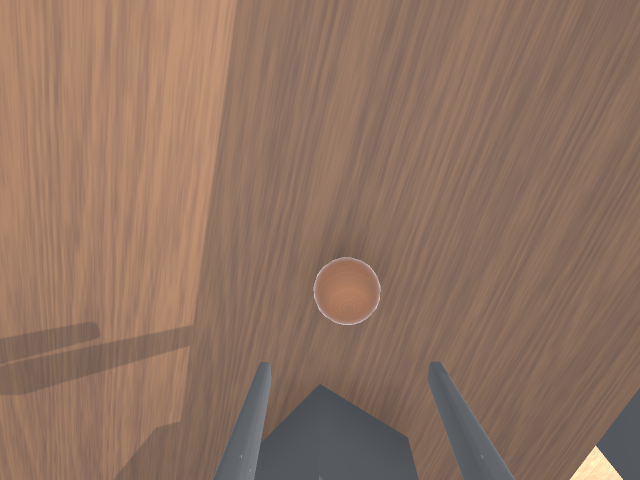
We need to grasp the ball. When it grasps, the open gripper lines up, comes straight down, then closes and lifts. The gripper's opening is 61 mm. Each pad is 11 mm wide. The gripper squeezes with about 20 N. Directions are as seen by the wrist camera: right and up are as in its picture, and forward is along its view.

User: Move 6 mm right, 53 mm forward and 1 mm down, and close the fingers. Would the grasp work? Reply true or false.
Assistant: false

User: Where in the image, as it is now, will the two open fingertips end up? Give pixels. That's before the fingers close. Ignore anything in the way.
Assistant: [295, 336] and [408, 336]
